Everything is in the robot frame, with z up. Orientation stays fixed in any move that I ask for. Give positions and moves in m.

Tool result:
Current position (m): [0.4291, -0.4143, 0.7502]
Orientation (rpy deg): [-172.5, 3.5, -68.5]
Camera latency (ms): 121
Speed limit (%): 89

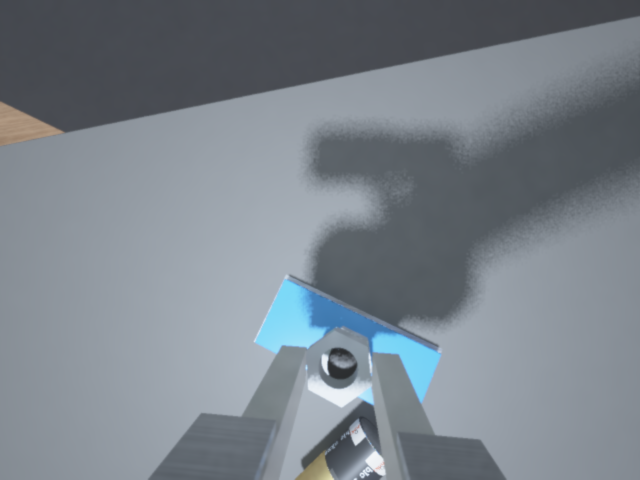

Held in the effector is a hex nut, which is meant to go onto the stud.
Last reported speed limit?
89%
